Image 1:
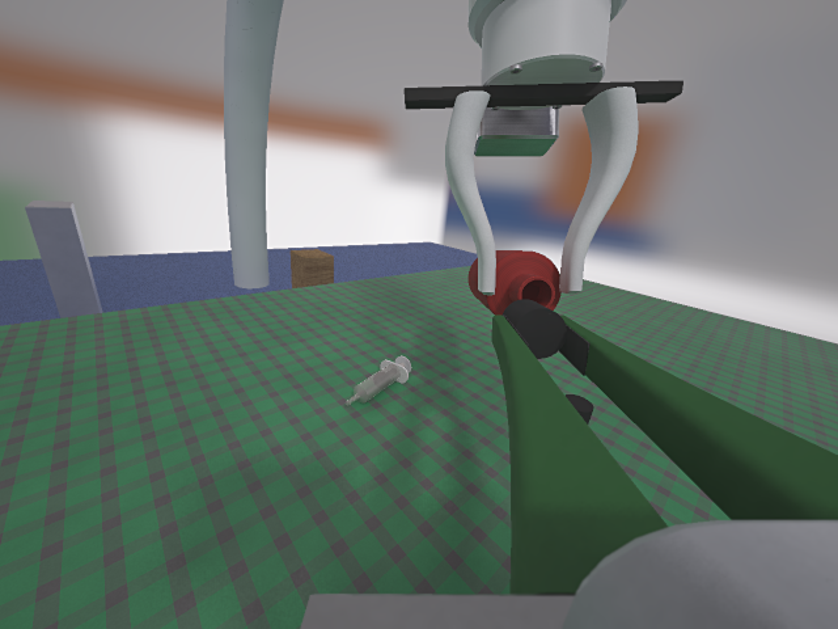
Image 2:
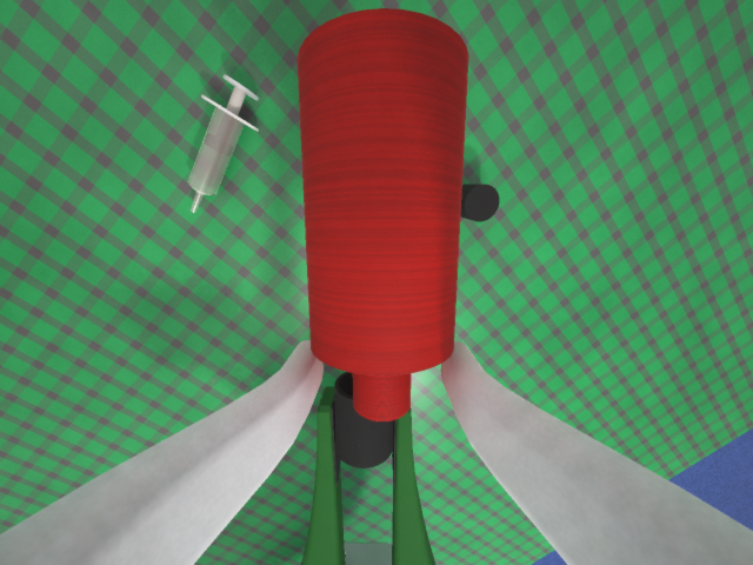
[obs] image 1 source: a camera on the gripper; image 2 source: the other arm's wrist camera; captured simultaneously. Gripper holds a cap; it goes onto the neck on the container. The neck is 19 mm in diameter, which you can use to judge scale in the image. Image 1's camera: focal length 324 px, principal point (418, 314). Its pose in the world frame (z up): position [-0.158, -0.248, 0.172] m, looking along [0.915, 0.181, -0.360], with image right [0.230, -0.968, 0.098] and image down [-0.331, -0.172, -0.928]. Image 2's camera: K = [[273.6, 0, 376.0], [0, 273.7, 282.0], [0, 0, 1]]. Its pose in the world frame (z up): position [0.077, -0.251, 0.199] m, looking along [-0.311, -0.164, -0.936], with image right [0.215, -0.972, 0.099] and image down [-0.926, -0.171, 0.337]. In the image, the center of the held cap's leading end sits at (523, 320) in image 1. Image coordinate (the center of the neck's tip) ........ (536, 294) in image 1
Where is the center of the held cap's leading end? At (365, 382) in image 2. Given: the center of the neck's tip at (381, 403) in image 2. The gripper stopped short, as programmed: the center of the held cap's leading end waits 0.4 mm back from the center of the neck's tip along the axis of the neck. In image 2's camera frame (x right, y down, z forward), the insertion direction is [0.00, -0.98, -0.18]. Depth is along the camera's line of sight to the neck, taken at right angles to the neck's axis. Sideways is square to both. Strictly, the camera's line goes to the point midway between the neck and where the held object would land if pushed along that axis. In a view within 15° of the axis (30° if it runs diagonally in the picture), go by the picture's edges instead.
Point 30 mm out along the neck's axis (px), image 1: (560, 304)
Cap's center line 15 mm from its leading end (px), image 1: (532, 327)
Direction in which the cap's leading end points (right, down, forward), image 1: [0.03, -0.20, 0.98]
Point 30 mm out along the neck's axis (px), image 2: (381, 480)
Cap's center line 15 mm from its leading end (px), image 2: (364, 417)
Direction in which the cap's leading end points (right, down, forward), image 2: [0.02, -0.98, -0.18]
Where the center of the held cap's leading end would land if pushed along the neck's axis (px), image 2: (365, 381)
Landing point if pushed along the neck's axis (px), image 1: (523, 320)
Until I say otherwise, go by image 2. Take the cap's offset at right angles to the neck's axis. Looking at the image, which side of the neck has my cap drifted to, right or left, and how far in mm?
Left, 5.9 mm
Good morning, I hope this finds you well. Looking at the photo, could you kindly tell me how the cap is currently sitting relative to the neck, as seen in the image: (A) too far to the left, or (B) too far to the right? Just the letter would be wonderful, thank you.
A
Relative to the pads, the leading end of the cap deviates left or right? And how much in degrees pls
1 degree right
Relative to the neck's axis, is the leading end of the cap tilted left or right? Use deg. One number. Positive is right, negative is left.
1
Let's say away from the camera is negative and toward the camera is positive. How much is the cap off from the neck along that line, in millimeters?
-13.7 mm
